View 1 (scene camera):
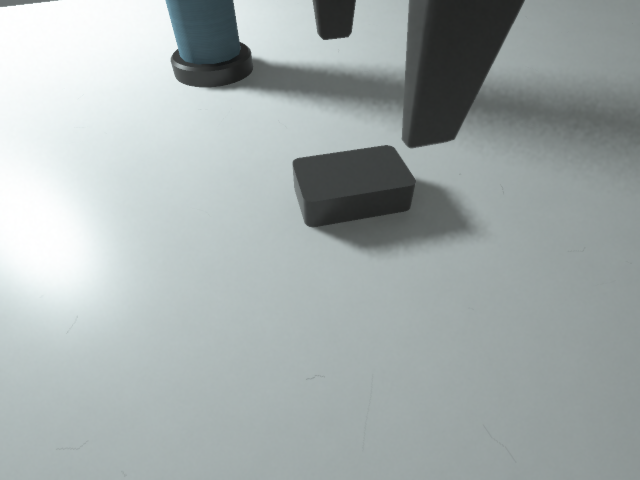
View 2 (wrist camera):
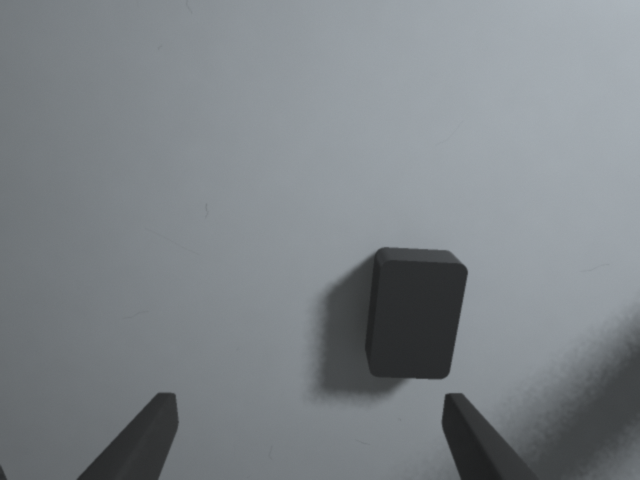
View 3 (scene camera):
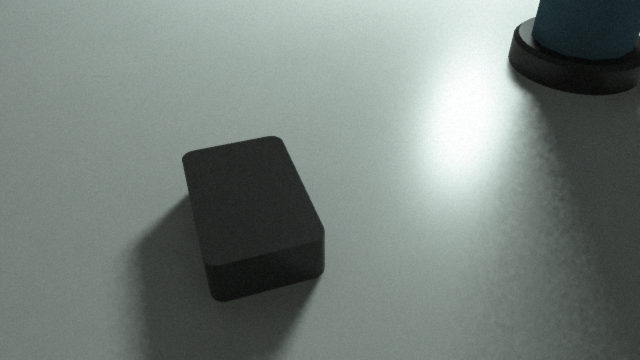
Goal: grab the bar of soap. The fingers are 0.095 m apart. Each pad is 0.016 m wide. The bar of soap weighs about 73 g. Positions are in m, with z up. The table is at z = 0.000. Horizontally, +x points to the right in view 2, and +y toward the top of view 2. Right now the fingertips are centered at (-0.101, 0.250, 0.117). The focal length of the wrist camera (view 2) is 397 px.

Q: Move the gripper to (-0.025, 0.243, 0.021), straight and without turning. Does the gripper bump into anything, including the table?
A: No

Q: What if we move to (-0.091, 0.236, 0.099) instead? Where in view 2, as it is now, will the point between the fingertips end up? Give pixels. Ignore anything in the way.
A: (335, 404)

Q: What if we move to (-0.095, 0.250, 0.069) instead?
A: (323, 336)

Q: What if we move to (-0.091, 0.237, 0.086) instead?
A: (334, 381)

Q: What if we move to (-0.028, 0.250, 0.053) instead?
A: (454, 318)

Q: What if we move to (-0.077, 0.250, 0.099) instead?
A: (370, 375)

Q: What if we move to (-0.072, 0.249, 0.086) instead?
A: (378, 359)
